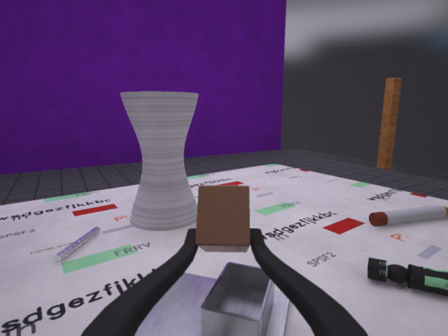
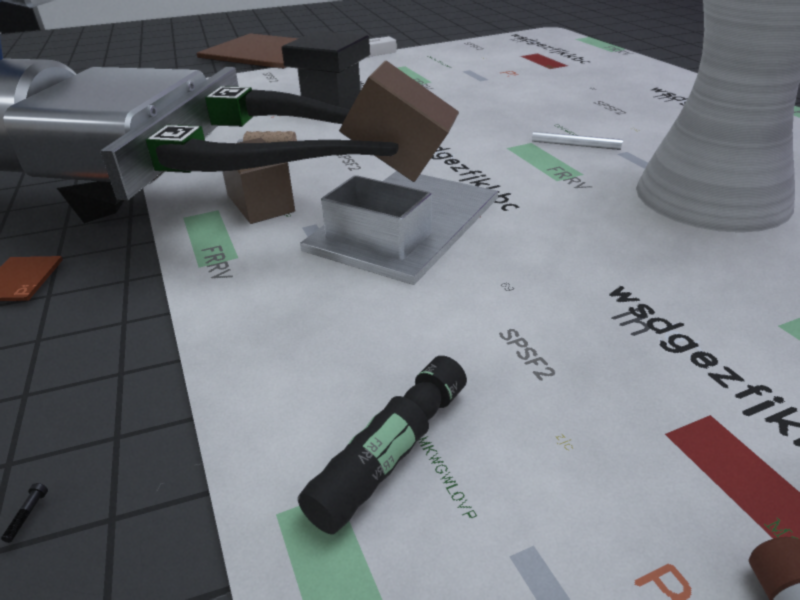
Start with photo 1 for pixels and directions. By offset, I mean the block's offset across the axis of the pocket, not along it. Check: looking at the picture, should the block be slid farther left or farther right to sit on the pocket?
Farther right

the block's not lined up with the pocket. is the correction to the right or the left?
to the right

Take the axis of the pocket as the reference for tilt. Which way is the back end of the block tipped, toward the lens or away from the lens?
Away from the lens

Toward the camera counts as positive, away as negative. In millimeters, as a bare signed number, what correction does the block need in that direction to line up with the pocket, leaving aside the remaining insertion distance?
2.2

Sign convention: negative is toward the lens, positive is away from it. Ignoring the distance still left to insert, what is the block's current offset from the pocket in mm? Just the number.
2.2

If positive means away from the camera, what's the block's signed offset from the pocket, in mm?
+2.2 mm
